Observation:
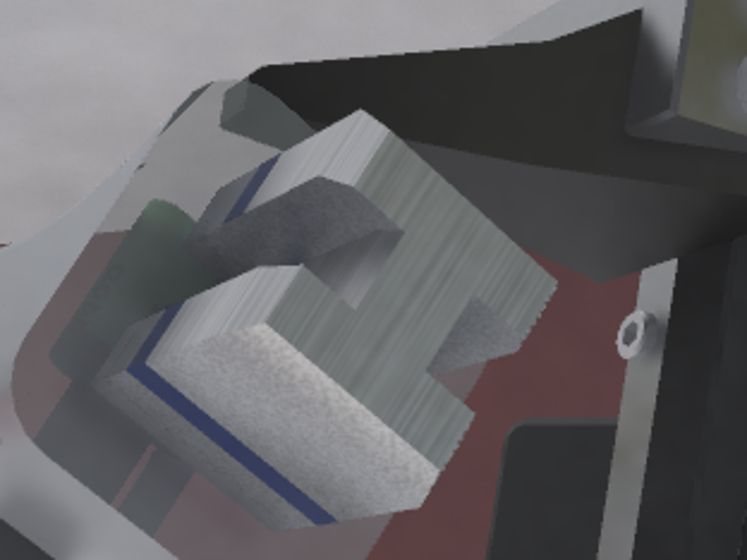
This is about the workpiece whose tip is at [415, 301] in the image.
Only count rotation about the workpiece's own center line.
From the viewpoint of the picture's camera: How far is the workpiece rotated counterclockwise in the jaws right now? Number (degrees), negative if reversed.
-25
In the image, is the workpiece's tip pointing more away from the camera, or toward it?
toward
